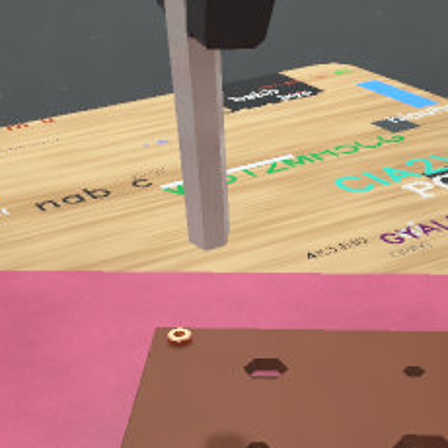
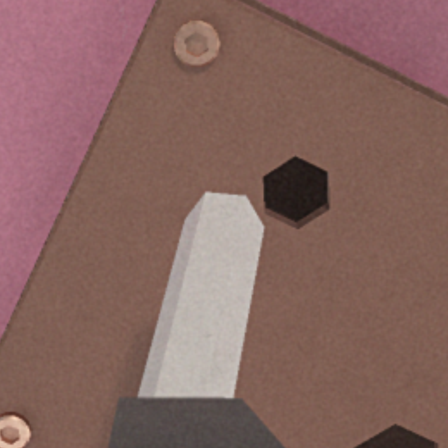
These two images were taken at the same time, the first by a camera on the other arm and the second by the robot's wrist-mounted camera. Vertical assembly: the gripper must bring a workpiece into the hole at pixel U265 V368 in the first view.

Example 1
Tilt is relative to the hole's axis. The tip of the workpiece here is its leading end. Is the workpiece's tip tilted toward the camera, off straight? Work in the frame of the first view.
No.

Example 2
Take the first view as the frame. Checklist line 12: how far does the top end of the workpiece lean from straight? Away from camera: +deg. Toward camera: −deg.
-19.6°

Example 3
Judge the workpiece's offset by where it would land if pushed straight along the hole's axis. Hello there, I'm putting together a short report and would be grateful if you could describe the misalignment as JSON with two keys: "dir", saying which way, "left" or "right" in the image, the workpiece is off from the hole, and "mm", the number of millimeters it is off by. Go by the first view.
{"dir": "left", "mm": 9}

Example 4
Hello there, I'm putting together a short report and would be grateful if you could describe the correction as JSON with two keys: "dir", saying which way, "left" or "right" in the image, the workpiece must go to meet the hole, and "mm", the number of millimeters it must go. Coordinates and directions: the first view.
{"dir": "right", "mm": 9}

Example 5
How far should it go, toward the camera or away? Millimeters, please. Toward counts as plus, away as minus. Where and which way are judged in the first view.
+1 mm

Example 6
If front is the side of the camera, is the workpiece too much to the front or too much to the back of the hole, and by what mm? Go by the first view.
Too much to the back, 1 mm.

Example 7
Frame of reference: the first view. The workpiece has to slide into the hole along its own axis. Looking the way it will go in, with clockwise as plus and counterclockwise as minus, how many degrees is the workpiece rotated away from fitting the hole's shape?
-23.4°
